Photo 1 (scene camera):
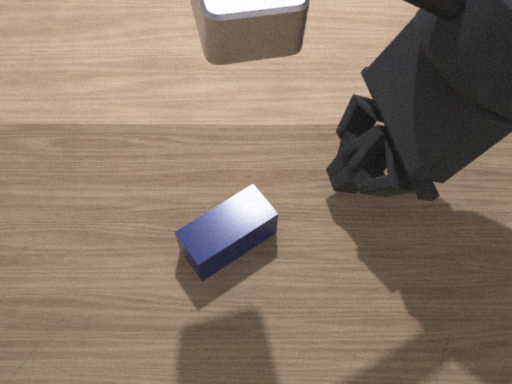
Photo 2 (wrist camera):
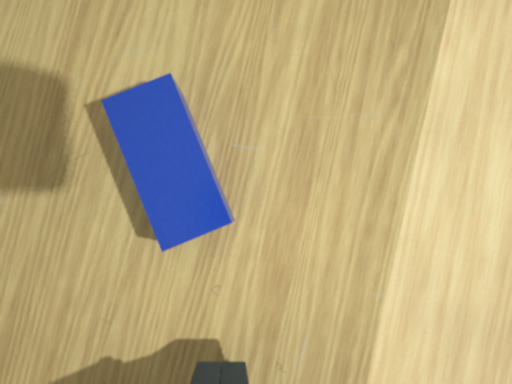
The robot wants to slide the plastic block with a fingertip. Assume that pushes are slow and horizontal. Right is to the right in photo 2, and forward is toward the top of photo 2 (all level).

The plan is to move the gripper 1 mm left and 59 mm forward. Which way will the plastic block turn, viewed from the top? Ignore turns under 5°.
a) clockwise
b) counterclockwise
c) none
b

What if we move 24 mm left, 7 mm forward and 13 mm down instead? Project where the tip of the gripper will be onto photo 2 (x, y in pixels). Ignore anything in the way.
(164, 345)

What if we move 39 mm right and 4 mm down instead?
(327, 373)

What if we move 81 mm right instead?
(444, 377)
